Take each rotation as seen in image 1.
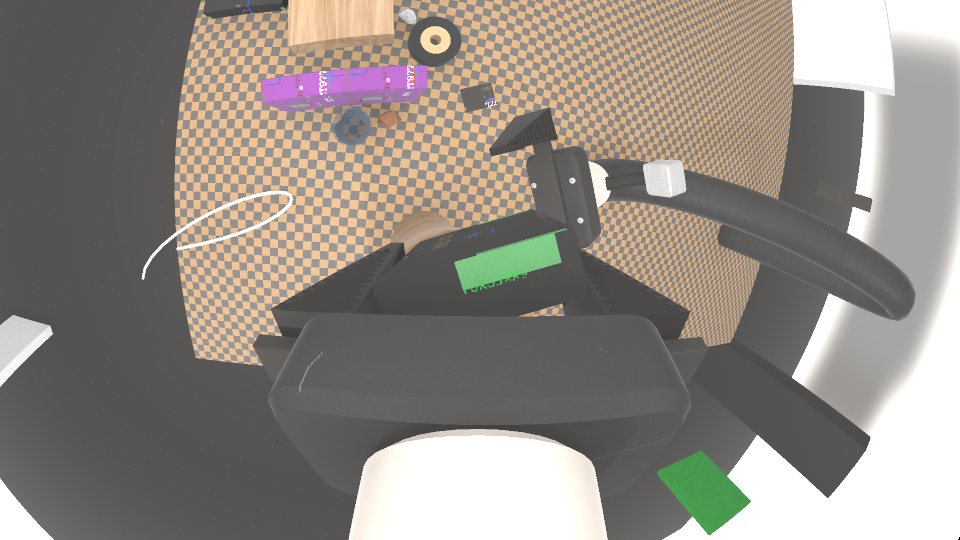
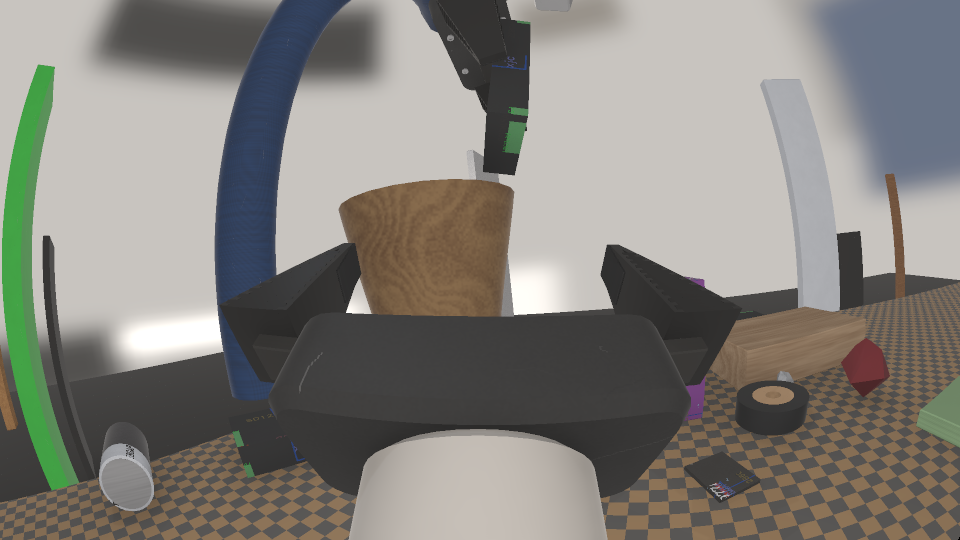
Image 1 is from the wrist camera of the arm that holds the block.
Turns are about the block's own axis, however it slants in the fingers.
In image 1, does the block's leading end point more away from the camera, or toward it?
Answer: away

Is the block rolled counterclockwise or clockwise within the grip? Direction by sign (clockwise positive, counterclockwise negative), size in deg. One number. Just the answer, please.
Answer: -16.7

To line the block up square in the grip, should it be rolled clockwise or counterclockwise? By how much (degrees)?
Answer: 16.7° clockwise
